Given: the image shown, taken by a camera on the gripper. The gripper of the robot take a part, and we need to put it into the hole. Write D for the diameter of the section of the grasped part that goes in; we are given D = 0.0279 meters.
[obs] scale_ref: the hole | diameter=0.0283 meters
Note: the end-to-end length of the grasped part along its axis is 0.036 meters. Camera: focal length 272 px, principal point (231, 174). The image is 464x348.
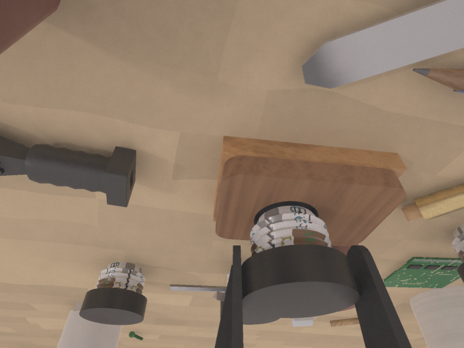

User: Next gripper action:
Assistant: It's lined up and straight, so push it straight in.

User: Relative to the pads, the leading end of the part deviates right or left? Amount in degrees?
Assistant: 0°
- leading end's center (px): (285, 221)
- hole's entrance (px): (285, 220)
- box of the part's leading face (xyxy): [257, 205, 314, 235]
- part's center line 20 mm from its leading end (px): (292, 262)
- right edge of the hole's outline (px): (316, 216)
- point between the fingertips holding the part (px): (294, 248)
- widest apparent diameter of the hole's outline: 60 px
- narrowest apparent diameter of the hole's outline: 32 px
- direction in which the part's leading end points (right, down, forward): [0.00, -0.75, 0.66]
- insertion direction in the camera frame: [0.00, -0.74, 0.67]
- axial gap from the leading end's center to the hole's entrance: 1 mm
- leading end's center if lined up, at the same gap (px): (286, 222)
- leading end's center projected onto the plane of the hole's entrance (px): (285, 219)
